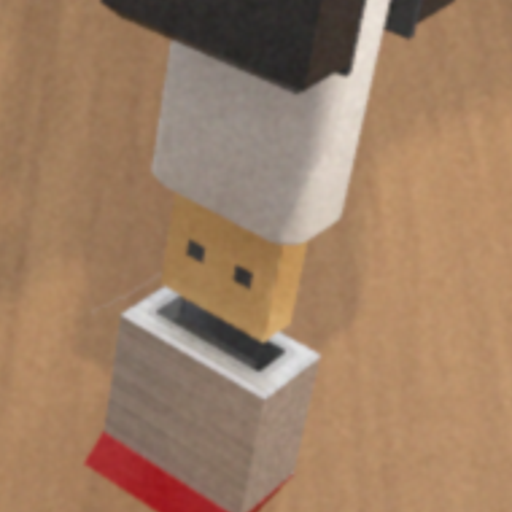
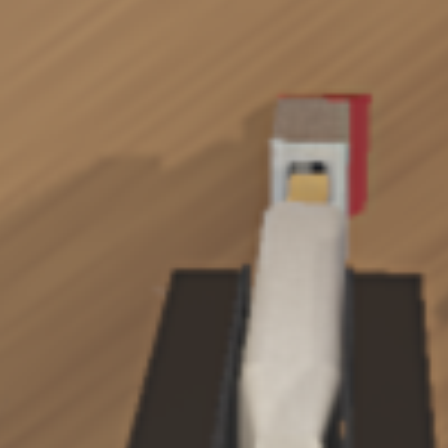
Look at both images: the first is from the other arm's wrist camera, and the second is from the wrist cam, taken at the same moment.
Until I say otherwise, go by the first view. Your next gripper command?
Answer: It's lined up and straight, so push it straight in.
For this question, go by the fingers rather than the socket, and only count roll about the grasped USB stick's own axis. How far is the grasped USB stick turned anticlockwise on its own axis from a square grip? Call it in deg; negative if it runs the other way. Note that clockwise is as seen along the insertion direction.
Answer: -1
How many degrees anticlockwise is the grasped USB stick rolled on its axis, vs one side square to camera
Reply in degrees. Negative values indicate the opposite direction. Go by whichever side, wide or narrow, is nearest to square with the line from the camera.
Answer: -30
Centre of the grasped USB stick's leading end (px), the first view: (224, 304)
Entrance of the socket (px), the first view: (220, 331)
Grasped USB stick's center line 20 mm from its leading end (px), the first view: (258, 119)
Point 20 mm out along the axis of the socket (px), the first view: (253, 150)
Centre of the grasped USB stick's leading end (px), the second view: (308, 220)
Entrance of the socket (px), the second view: (308, 208)
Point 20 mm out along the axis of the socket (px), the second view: (301, 288)
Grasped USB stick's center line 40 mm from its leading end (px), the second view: (292, 410)
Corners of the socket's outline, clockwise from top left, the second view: (289, 161), (329, 162), (326, 255), (287, 253)
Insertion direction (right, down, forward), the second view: [0.00, -0.32, 0.95]
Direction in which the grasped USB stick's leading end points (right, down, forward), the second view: [0.00, -0.32, 0.95]
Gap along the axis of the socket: 3.2 mm
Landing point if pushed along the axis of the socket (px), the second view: (309, 208)
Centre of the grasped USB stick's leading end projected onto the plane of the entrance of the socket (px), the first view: (219, 332)
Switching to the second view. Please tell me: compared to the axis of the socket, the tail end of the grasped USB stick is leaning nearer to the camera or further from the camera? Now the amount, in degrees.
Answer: 0°
